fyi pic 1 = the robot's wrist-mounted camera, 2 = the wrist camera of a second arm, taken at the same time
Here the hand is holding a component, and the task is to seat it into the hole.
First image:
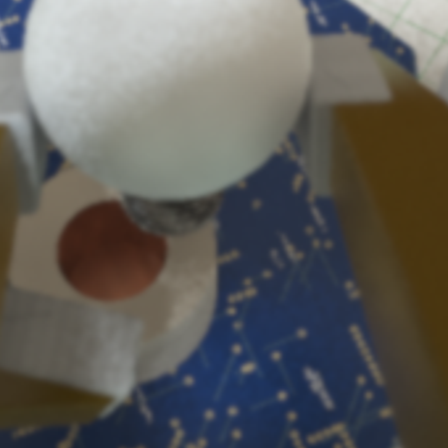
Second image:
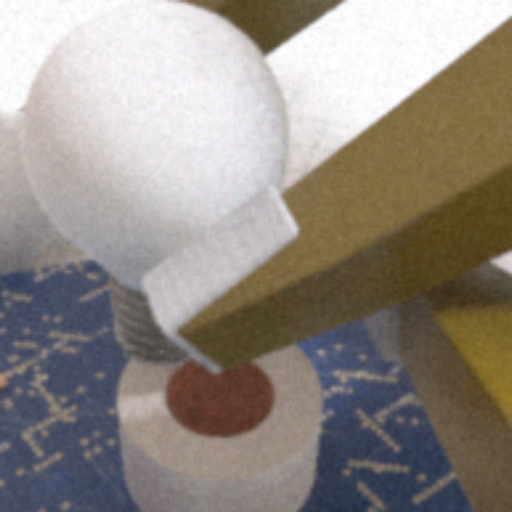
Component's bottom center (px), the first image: x=172, y=191
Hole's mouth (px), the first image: x=112, y=249
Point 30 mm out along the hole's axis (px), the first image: x=92, y=136
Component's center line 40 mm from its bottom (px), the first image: x=167, y=12
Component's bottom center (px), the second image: x=165, y=331
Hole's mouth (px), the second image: x=220, y=394
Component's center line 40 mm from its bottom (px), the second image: x=153, y=78
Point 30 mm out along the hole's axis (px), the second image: x=221, y=227
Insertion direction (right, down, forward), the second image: [0.00, 0.71, 0.70]
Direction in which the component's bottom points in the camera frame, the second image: [0.00, 0.72, 0.69]
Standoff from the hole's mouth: 5.5 mm
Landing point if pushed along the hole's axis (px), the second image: x=166, y=358
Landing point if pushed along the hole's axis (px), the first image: x=173, y=210
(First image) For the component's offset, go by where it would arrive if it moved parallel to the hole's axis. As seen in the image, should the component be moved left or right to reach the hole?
Left
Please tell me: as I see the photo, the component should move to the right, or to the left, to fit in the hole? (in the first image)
To the left
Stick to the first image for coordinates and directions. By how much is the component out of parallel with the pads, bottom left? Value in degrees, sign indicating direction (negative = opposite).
1
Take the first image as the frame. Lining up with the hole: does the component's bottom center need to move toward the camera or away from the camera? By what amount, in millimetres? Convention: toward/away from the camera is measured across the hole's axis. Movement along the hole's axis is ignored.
Toward, 4.6 mm
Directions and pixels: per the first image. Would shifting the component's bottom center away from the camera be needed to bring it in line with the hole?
No
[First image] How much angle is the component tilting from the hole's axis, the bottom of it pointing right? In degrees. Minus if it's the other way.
-1
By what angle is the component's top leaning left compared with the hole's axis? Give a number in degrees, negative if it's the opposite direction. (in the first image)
-1
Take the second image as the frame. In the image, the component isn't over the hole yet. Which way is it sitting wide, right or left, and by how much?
Left, 7.3 mm
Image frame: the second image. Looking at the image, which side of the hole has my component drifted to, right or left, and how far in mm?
Left, 7.3 mm
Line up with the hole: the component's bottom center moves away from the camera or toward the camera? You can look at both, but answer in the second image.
Toward
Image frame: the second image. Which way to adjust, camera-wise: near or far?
Near.
